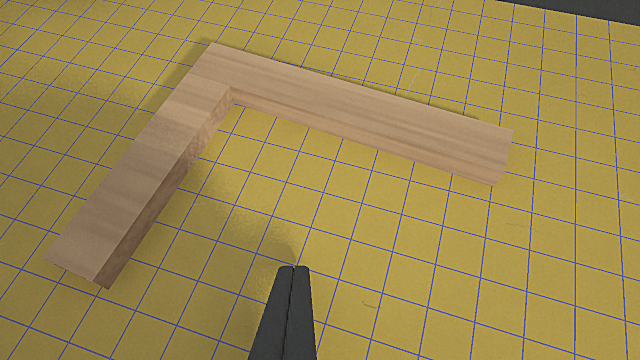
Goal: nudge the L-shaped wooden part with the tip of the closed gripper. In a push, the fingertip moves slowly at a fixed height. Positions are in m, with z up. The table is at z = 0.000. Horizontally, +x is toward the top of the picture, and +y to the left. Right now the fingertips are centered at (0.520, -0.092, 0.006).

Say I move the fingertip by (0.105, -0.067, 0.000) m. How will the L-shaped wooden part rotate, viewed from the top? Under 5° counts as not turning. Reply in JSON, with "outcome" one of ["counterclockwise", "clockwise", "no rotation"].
{"outcome": "counterclockwise"}

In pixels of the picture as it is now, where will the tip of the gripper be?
(450, 42)

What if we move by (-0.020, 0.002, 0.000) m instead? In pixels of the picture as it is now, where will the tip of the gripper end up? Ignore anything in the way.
(285, 335)

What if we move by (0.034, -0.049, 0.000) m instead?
(431, 178)
